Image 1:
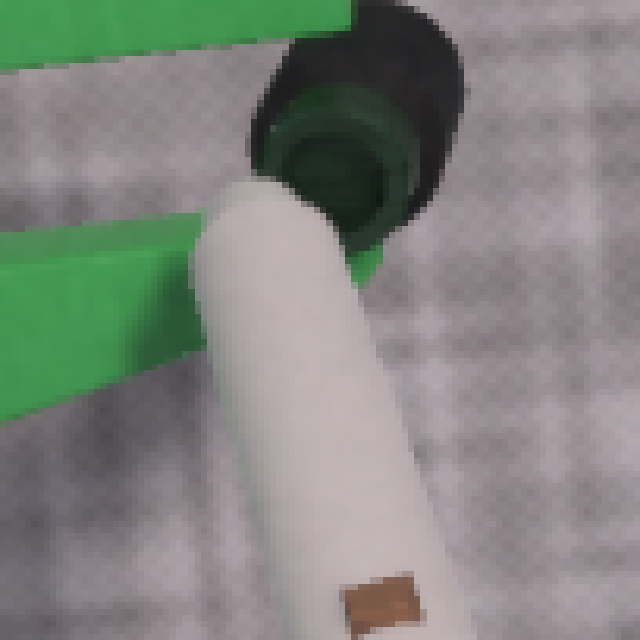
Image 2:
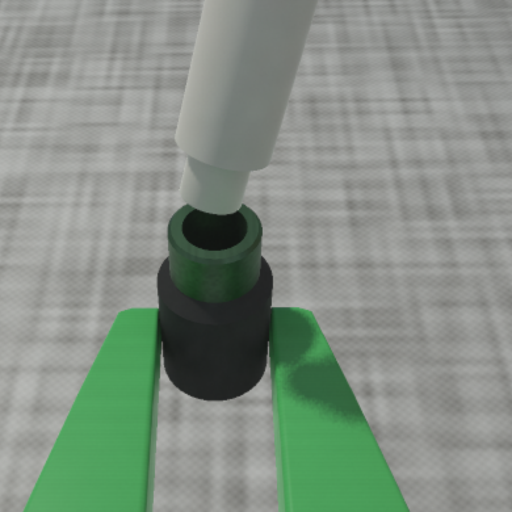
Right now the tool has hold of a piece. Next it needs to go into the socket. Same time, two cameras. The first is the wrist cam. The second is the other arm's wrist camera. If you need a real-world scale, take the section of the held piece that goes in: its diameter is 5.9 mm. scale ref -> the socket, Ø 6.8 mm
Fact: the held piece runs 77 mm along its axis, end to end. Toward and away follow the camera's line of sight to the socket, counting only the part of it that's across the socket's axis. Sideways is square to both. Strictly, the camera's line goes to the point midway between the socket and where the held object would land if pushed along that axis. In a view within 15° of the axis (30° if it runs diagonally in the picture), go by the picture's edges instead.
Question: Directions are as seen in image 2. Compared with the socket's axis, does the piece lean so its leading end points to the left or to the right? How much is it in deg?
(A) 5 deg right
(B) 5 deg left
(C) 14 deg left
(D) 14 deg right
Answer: C
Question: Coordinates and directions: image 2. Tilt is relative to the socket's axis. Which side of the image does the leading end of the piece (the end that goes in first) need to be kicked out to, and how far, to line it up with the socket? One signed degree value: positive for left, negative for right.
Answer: -14°
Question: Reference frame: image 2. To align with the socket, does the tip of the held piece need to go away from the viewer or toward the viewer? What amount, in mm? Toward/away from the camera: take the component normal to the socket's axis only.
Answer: 3.8 mm away
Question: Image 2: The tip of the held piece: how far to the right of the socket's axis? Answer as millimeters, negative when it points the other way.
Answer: -0.4
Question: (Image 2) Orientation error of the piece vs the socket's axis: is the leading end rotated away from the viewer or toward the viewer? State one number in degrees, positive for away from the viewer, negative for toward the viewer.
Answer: -16
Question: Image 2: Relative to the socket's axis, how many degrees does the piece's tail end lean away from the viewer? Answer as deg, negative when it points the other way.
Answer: 16
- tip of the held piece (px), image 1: (252, 219)
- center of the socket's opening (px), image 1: (332, 184)
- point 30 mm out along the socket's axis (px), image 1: (259, 356)
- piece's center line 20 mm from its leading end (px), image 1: (307, 401)
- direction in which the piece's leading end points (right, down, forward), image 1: [-0.28, -0.43, 0.86]
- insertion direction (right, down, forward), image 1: [0.00, -0.24, 0.97]
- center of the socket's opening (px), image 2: (214, 227)
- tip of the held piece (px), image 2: (210, 199)
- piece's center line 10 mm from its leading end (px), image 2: (236, 94)
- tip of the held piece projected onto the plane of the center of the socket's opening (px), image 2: (210, 254)
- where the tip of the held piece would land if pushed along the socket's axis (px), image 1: (270, 183)
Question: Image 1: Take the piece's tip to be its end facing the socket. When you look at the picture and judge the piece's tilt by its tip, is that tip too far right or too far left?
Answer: The tip is too far left.
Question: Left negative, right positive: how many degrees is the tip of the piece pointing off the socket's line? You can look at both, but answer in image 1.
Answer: -20°
